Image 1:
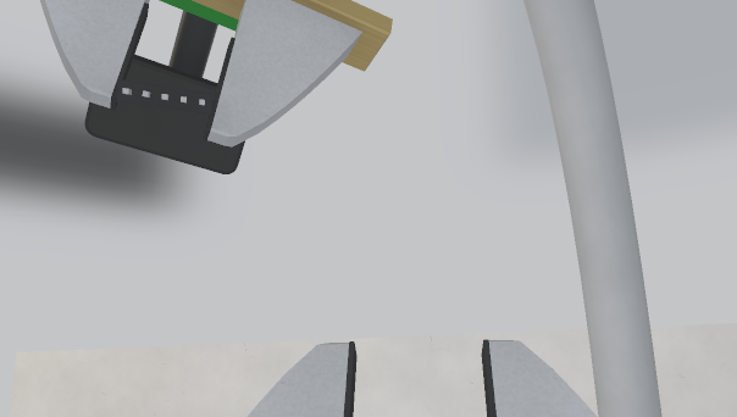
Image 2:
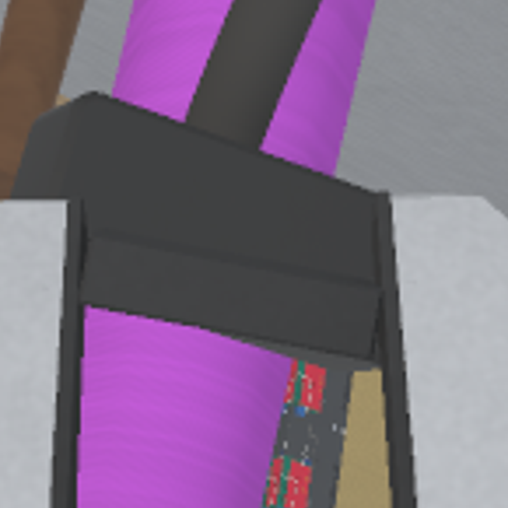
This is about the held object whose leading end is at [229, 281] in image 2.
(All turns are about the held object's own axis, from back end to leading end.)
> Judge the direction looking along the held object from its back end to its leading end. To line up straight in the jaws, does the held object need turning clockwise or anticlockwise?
anticlockwise

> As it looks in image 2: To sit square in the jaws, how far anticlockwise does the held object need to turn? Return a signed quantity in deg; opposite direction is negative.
12

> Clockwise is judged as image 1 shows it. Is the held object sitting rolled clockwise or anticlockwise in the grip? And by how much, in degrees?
12 degrees anticlockwise
